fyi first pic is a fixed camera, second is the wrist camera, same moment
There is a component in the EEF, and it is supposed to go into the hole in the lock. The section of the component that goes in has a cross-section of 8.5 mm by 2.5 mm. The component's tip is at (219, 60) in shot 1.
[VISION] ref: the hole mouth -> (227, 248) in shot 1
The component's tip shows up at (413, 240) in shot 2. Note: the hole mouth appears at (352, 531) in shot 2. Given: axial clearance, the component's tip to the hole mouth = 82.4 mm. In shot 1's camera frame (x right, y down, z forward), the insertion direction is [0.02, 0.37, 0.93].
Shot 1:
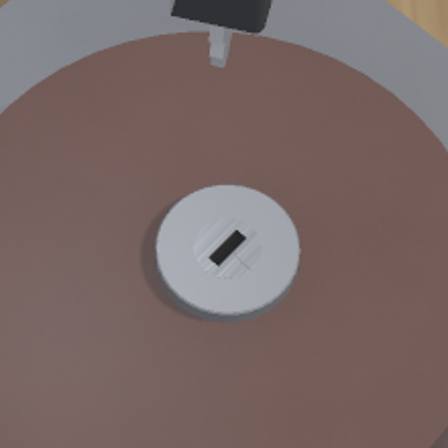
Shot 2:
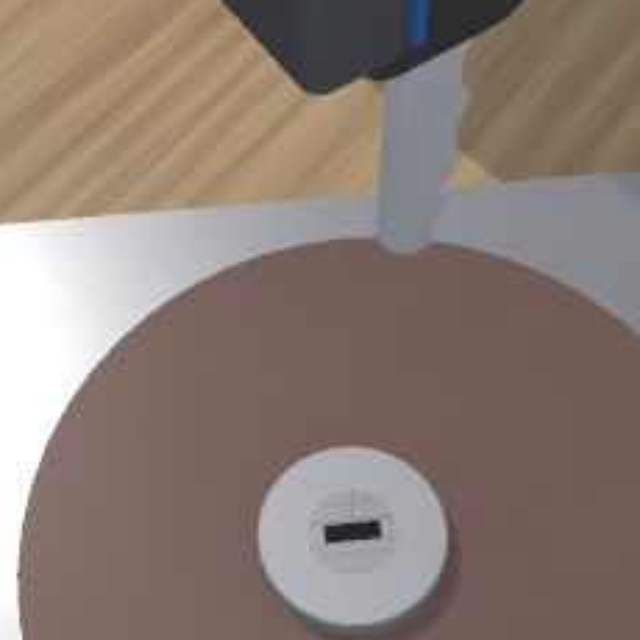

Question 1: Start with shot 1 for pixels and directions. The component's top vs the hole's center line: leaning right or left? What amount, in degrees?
0°

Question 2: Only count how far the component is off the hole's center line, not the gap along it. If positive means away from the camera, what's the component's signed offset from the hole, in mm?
-2.7 mm

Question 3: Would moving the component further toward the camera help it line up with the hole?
No

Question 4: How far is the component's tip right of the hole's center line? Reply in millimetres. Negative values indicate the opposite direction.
-3.5

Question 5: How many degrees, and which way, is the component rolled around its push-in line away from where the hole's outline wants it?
28° counterclockwise.

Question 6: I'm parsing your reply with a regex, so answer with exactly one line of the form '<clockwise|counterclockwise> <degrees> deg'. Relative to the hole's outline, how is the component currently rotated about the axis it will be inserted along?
counterclockwise 28 deg
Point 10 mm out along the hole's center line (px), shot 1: (228, 227)
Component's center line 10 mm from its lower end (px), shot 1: (220, 31)
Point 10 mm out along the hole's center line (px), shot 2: (354, 507)
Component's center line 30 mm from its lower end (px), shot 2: (436, 40)
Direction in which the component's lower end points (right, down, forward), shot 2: [0.01, 0.53, 0.85]
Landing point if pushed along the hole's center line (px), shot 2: (379, 534)
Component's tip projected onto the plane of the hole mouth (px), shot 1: (210, 258)
